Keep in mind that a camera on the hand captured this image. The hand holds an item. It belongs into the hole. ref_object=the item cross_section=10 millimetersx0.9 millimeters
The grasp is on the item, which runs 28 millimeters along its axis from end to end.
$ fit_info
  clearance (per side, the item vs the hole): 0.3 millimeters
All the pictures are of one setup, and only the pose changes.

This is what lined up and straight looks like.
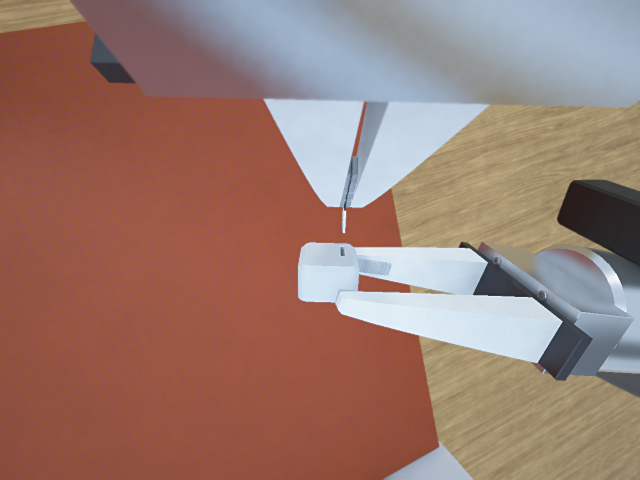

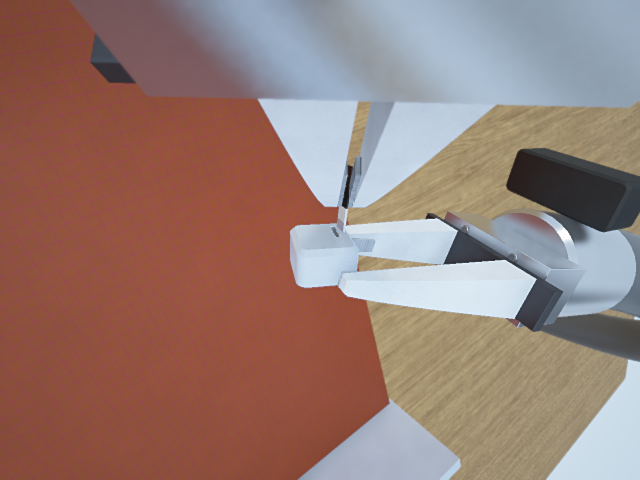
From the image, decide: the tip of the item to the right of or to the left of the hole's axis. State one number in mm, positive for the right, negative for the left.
2
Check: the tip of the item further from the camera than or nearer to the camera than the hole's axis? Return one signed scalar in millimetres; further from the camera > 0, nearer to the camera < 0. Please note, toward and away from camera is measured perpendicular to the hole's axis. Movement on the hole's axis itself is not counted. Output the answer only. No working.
1
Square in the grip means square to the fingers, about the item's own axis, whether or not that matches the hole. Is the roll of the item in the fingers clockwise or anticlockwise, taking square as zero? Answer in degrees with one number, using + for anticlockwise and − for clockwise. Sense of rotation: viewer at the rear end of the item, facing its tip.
14
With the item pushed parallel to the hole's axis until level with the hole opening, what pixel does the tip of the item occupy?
x=340, y=230
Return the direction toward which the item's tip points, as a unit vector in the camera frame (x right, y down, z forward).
[-0.11, 0.95, 0.28]
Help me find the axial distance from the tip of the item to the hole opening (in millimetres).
1
